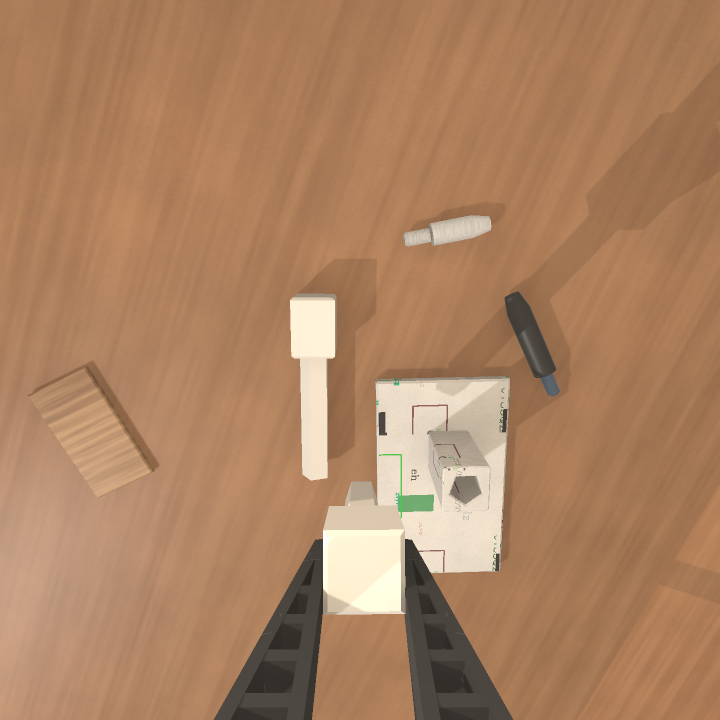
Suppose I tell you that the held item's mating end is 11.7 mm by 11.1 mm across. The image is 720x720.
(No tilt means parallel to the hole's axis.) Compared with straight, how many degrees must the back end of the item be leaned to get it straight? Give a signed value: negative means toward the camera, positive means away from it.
+16.9°
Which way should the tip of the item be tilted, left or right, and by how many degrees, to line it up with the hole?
Right, 3.7 degrees
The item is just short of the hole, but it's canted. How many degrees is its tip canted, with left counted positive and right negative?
+3.7°
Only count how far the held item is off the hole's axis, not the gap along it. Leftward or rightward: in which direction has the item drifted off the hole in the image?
Leftward
